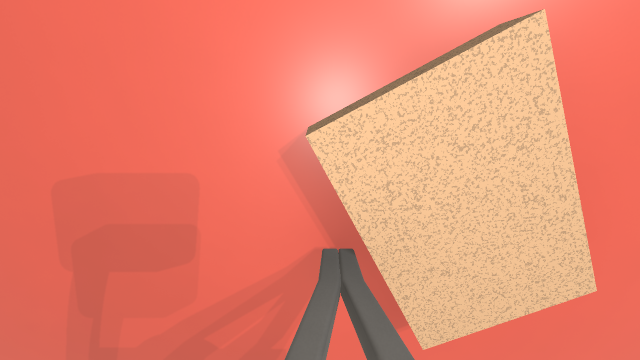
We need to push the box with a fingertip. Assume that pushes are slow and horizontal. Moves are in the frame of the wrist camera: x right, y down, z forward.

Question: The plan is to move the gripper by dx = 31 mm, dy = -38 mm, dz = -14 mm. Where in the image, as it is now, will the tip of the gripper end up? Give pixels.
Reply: (403, 189)

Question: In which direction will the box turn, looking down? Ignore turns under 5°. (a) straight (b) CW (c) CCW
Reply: b
